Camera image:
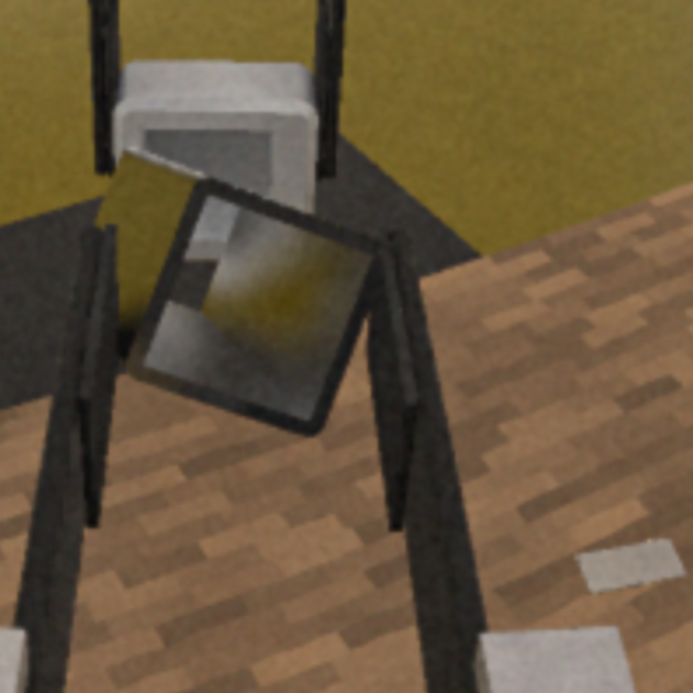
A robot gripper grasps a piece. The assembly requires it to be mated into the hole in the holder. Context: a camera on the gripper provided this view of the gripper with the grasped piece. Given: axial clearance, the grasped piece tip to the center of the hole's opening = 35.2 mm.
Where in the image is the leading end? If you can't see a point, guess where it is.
[166, 236]

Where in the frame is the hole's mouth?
[207, 186]

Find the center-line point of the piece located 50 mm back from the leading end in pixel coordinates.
[204, 266]

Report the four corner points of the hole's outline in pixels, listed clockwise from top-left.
[142, 128], [274, 130], [270, 241], [144, 239]

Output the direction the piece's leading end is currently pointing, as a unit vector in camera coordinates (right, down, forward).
[-0.18, 0.02, 0.98]

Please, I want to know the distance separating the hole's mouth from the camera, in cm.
32.1 cm

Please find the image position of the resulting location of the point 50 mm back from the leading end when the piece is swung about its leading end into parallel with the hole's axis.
[154, 387]

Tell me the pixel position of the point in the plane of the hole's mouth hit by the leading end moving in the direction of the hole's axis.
[172, 153]

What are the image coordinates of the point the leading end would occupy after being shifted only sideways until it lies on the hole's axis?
[204, 271]

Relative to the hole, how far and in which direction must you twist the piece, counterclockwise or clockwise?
Twist it 22° counterclockwise.

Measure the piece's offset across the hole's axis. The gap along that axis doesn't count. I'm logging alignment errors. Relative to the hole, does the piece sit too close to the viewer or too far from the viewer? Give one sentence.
It sits too close to the viewer.

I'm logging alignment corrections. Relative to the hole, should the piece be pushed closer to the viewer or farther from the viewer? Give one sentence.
It should be pushed farther from the viewer.

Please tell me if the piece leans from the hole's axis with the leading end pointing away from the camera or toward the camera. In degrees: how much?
Away, 27°

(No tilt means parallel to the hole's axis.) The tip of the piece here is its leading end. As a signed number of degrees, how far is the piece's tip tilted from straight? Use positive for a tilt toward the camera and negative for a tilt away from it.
-27°

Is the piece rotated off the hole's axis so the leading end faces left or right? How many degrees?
Left, 9°

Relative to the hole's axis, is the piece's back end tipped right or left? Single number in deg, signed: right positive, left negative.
9

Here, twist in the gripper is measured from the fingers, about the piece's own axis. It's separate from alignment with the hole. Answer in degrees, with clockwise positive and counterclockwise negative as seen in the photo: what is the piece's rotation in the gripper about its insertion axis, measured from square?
+20°

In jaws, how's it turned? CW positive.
+20°
